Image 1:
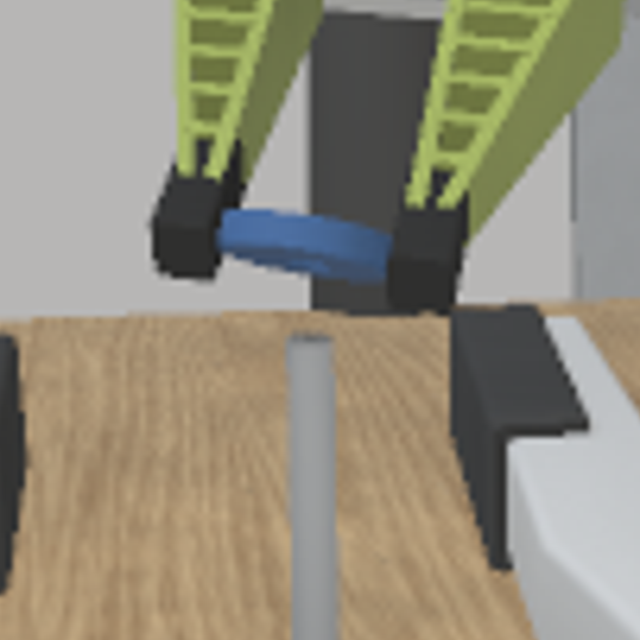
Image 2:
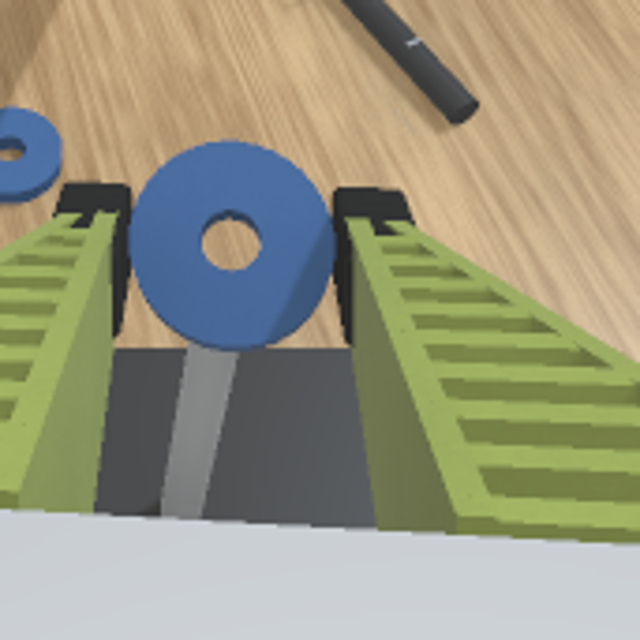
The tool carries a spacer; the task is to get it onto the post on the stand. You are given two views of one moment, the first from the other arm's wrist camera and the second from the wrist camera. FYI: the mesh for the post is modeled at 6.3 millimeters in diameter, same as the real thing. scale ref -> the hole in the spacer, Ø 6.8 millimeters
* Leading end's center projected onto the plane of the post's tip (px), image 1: (305, 340)
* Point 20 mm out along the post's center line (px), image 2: (238, 219)
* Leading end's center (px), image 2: (230, 248)
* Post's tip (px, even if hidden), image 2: (220, 311)
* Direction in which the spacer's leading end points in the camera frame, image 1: [-0.17, 0.95, -0.27]
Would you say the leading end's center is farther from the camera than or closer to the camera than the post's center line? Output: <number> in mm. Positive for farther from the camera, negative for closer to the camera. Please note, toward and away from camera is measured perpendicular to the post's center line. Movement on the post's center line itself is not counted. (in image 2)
+2.3
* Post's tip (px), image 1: (309, 336)
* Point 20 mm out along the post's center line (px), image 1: (306, 187)
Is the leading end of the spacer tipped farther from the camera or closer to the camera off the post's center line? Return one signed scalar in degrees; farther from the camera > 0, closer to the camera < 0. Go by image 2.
+21
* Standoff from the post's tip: 10.2 mm
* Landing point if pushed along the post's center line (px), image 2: (221, 293)
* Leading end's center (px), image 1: (303, 263)
